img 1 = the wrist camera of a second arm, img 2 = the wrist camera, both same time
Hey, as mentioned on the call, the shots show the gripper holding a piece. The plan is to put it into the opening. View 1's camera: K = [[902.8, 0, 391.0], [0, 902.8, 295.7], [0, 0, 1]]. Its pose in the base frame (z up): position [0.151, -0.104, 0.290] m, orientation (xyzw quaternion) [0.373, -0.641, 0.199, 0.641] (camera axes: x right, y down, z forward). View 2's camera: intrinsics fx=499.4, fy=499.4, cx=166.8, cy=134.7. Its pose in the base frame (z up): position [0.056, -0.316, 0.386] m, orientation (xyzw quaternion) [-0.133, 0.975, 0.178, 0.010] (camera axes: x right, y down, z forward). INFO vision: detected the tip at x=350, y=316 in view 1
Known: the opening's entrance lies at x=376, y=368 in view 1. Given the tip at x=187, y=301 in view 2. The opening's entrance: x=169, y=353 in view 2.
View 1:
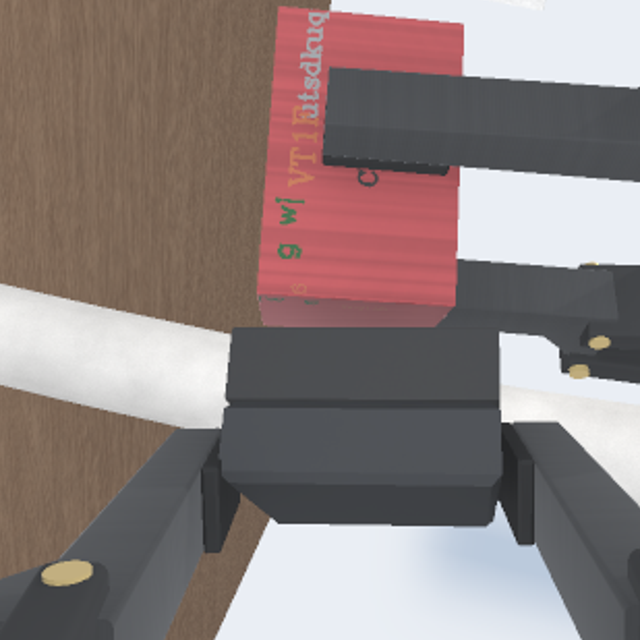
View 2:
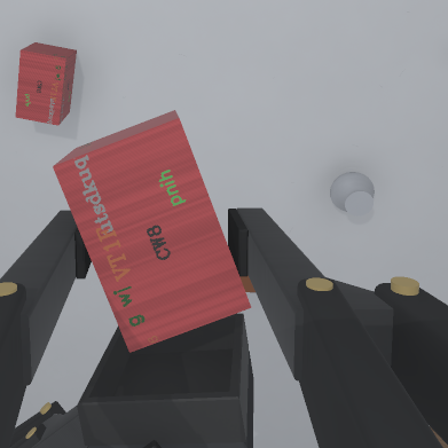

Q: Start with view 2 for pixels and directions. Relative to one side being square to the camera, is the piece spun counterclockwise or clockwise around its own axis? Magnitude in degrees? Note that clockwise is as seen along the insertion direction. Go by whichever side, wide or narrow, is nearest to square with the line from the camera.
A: 7 degrees clockwise

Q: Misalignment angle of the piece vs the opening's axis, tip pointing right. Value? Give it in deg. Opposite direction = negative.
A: 11

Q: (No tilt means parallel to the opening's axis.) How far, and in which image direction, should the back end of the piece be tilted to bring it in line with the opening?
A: 11° to the right

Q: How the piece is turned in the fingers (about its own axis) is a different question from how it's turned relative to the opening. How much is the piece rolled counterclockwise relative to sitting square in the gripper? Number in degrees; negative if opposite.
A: 0

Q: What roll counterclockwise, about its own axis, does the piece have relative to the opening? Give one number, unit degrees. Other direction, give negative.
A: 11

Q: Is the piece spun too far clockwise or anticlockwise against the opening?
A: anticlockwise

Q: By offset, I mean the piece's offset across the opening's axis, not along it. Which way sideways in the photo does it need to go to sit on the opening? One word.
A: left

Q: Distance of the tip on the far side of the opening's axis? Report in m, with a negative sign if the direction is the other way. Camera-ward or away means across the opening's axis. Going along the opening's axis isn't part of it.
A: 0.0041

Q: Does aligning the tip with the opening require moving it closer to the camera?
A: Yes

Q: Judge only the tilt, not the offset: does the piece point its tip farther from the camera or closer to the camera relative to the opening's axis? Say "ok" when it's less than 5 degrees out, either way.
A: ok
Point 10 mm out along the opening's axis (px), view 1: x=378, y=314
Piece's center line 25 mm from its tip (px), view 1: x=357, y=188
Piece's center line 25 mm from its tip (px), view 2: x=156, y=223
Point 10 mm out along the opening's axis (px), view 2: x=163, y=320
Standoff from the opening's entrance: 0.0121 m
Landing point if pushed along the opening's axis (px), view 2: x=193, y=340
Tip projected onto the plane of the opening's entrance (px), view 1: x=347, y=379

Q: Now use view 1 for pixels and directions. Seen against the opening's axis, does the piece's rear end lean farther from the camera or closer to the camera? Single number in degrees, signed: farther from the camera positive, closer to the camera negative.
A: -11

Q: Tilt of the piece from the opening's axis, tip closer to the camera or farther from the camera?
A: Farther

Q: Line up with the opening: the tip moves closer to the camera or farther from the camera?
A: Closer

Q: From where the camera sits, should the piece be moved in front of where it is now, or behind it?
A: in front
